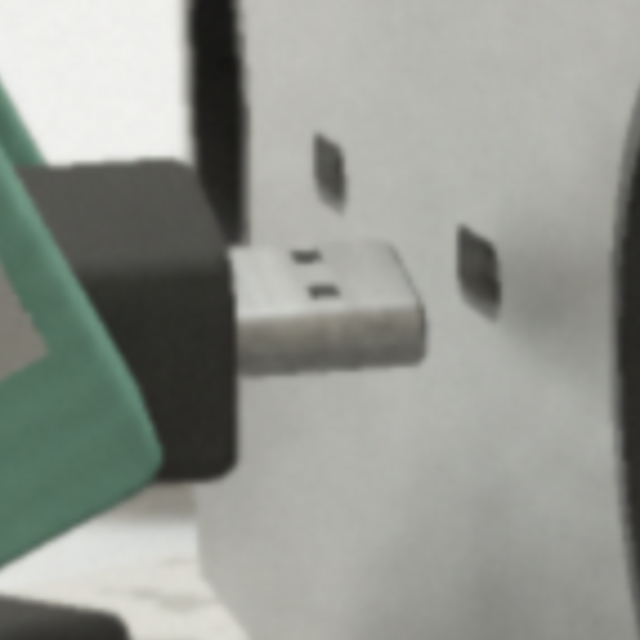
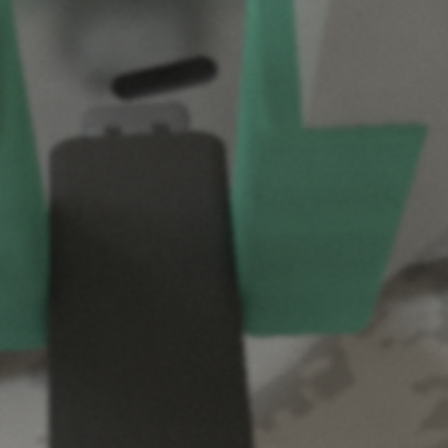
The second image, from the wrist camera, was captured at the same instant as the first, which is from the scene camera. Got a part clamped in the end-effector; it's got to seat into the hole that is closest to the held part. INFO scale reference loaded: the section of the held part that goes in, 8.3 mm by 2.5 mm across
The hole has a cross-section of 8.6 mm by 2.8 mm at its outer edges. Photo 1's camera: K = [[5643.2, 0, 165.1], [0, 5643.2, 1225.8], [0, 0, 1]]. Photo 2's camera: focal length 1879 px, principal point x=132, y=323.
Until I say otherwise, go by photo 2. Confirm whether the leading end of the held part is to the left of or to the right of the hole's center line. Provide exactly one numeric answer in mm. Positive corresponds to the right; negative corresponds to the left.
-2.3
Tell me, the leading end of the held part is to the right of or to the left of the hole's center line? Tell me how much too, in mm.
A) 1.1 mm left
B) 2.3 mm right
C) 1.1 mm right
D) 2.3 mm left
D
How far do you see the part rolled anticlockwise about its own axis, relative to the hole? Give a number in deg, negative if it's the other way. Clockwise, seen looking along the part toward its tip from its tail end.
-13
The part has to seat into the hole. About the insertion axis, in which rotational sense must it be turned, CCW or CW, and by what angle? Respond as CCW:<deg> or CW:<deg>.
CCW:13
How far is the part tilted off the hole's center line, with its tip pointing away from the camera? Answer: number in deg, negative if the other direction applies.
-1
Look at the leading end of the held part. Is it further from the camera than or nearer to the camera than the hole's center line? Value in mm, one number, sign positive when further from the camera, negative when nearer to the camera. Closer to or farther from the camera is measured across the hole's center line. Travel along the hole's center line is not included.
+1.7
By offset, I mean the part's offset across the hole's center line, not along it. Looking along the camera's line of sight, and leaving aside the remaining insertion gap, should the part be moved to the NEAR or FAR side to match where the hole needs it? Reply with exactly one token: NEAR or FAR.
NEAR
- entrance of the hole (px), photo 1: x=477, y=273
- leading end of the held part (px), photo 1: x=408, y=301
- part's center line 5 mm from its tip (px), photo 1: x=268, y=311
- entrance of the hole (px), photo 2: x=164, y=79
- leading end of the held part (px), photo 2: x=135, y=114
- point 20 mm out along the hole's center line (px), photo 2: x=174, y=255
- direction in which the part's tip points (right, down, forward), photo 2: [-0.03, -0.71, 0.70]
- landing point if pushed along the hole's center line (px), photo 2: x=135, y=98
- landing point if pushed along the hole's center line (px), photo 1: x=465, y=297
